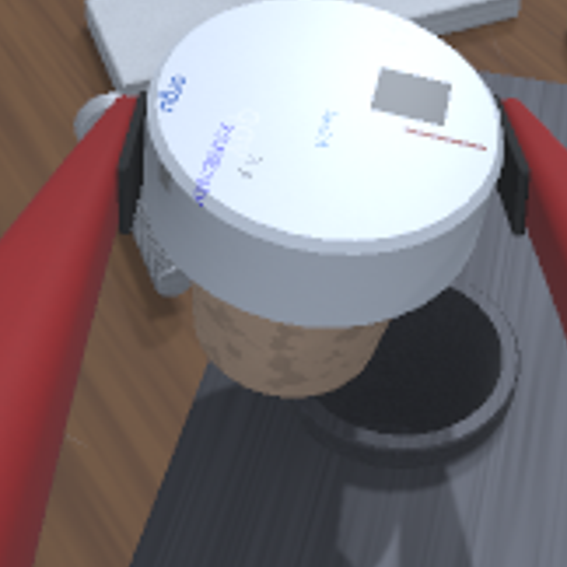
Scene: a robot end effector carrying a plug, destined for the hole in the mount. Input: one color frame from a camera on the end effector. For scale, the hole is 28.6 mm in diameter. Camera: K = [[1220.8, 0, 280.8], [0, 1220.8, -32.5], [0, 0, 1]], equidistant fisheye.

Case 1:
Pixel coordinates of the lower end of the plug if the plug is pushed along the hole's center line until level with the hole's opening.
(285, 359)
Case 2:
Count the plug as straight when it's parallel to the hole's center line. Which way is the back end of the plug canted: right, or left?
It's canted right.
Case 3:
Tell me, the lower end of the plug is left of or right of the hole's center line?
Left
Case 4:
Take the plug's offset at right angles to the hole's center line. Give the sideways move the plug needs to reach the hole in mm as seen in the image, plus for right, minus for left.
+15.4 mm
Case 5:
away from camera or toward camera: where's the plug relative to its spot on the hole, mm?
toward camera, 2.8 mm
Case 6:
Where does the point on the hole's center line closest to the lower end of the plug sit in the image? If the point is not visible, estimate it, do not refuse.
(404, 310)
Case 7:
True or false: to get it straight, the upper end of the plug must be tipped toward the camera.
False
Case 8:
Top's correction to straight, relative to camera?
3.1° away from the camera.
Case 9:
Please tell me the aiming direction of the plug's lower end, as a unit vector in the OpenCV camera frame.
[-0.11, 0.79, 0.61]
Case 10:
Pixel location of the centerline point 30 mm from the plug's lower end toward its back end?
(317, 165)
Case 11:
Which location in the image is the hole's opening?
(399, 350)
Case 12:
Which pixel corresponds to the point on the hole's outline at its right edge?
(502, 355)
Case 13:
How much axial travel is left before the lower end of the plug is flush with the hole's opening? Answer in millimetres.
8.6 mm
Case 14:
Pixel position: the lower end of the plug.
(286, 319)
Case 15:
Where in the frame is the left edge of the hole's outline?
(295, 343)
